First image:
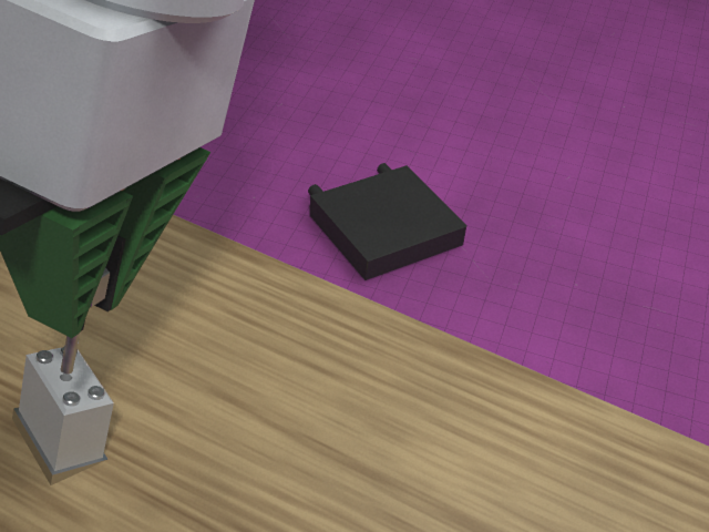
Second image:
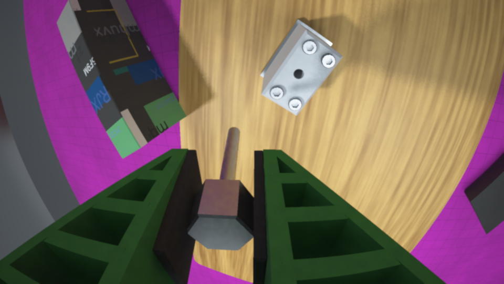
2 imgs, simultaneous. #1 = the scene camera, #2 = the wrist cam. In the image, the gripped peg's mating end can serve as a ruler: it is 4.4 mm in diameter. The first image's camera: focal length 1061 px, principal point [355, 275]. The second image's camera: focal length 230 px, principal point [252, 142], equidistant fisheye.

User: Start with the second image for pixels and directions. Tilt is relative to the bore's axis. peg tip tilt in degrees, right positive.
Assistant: -4.4
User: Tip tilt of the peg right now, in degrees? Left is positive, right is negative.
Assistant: +4.4°
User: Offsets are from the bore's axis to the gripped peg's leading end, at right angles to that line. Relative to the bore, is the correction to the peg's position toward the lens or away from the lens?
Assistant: Toward the lens
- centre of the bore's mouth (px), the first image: [65, 377]
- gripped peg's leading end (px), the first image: [66, 370]
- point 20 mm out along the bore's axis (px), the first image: [72, 338]
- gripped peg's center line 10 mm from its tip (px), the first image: [70, 347]
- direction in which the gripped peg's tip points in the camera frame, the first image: [-0.28, 0.84, 0.47]
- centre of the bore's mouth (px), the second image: [298, 74]
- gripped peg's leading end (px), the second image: [234, 132]
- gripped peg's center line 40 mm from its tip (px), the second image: [221, 222]
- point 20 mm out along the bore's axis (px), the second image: [303, 90]
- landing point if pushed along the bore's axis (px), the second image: [243, 99]
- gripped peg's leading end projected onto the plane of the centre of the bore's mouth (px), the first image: [57, 428]
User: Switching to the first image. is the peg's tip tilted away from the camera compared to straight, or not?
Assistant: no
